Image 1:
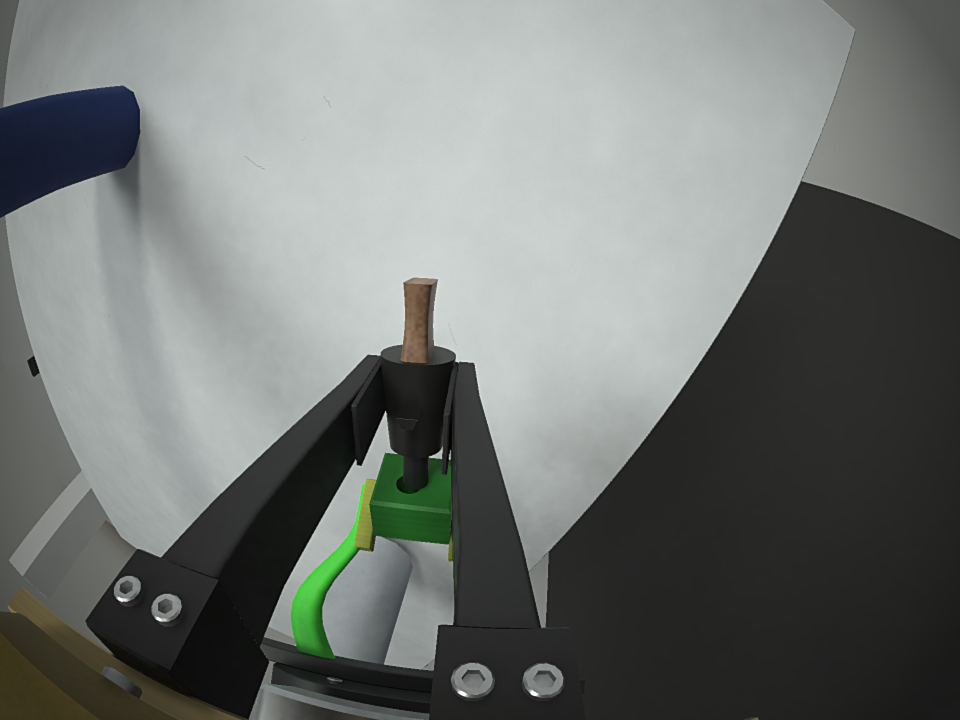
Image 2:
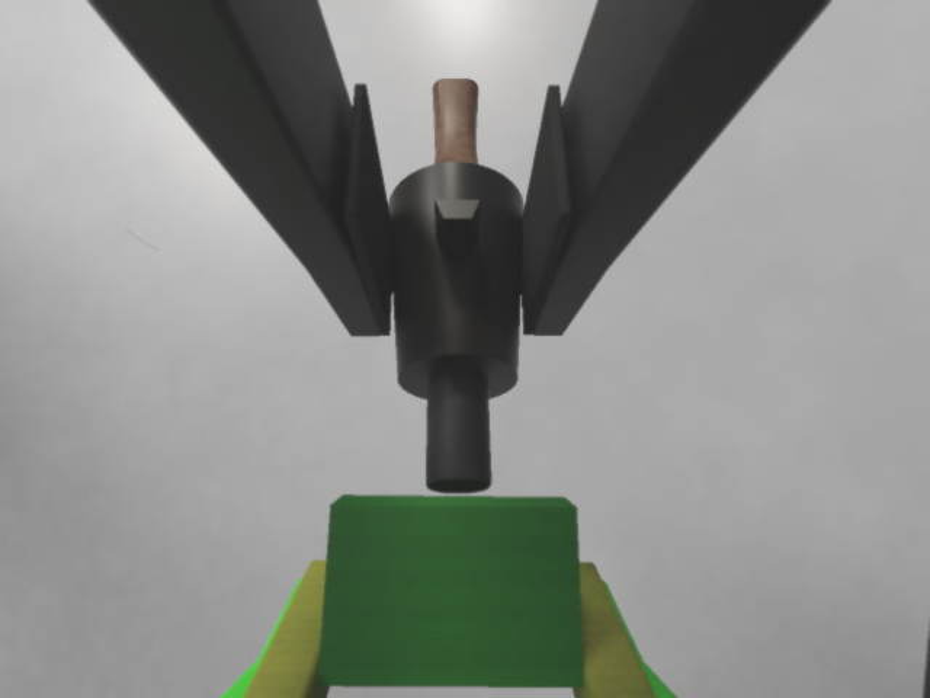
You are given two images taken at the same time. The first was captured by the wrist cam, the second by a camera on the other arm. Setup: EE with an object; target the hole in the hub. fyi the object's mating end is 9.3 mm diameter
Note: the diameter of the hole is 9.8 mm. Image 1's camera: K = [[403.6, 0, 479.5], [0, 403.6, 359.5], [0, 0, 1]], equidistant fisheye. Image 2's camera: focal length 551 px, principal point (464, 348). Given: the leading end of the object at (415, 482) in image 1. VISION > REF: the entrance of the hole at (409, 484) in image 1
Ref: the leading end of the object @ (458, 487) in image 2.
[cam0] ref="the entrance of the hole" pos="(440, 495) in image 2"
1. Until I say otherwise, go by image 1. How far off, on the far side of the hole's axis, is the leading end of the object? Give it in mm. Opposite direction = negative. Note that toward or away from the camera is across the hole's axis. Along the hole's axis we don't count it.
0
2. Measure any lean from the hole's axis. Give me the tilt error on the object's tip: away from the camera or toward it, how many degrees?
Toward the camera, 12°
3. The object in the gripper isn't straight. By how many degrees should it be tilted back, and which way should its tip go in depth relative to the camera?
12°, tip away from the camera
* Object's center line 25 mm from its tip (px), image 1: (416, 421)
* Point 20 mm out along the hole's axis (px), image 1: (408, 443)
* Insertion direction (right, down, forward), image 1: [-0.09, 0.88, 0.47]
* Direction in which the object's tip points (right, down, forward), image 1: [-0.08, 0.96, 0.28]
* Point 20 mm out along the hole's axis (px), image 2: (443, 355)
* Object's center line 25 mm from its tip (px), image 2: (457, 329)
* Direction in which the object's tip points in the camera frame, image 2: [0.01, 0.89, -0.45]
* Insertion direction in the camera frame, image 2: [-0.01, 0.97, -0.26]
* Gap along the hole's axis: 1 mm
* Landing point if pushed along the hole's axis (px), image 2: (458, 496)
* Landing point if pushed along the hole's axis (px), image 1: (415, 484)
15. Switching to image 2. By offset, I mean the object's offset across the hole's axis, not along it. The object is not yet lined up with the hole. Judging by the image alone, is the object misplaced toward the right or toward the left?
Toward the right
